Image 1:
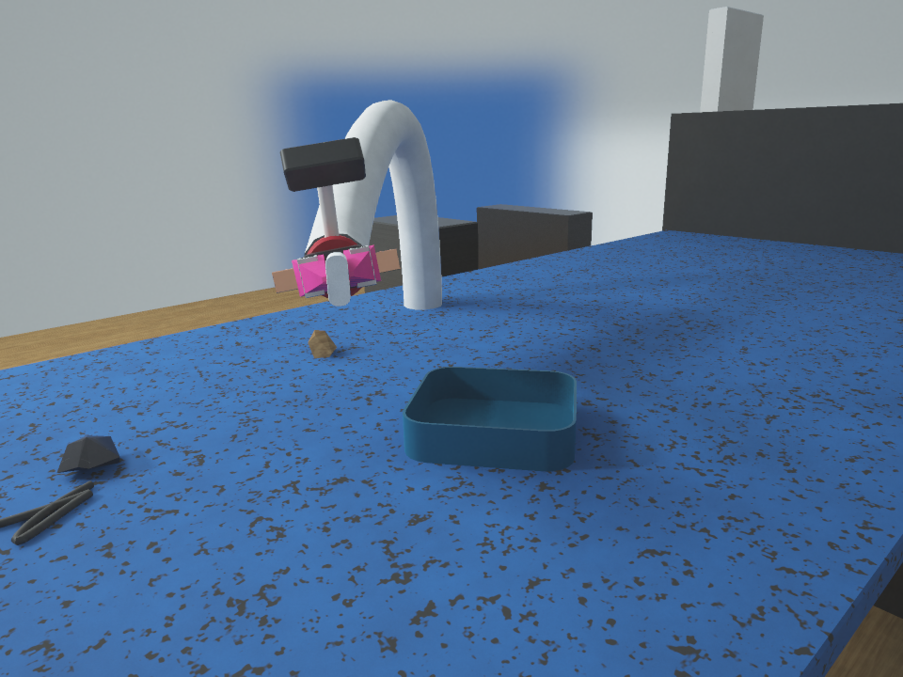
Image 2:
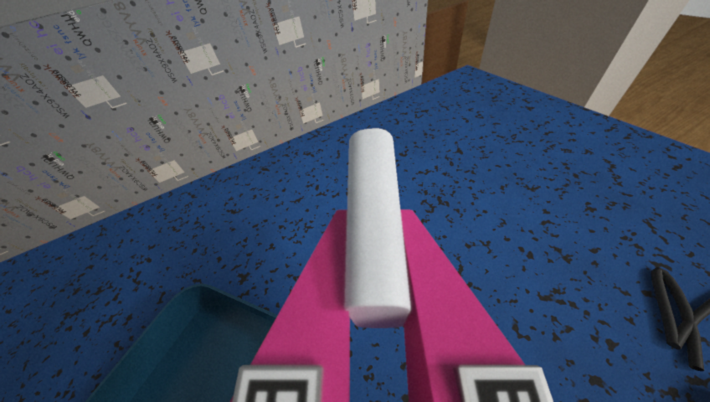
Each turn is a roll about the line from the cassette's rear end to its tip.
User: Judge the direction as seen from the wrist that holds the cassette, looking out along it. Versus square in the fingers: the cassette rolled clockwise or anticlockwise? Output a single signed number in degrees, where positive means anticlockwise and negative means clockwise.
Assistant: 7
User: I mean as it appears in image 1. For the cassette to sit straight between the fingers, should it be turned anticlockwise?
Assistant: yes
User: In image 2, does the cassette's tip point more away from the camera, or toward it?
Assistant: away
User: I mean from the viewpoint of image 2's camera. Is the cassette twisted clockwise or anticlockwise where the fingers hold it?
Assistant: anticlockwise
